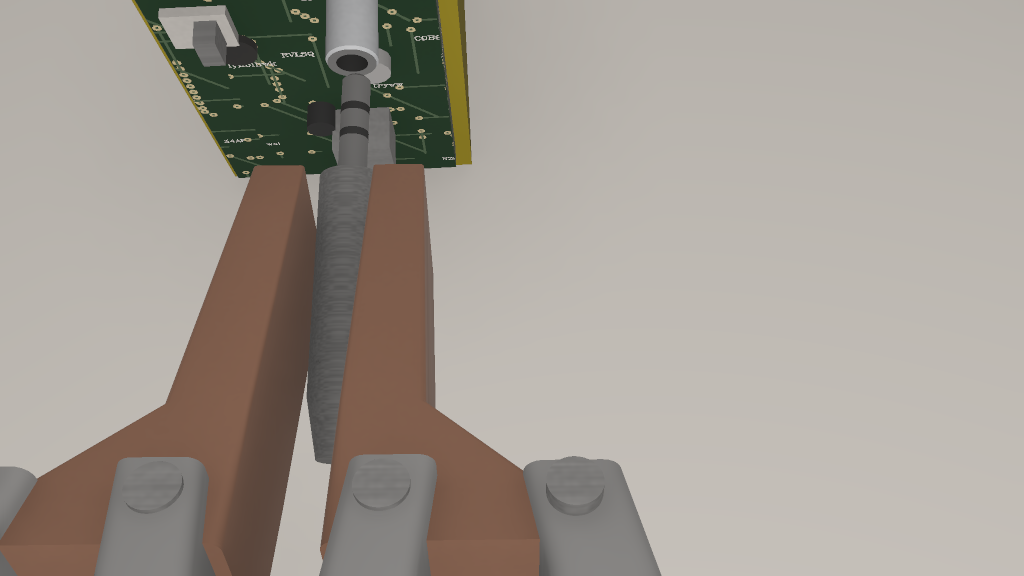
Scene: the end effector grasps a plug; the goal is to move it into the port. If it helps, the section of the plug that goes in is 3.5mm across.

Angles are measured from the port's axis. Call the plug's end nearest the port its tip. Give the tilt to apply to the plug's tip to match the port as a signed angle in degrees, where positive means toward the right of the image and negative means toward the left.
-2°
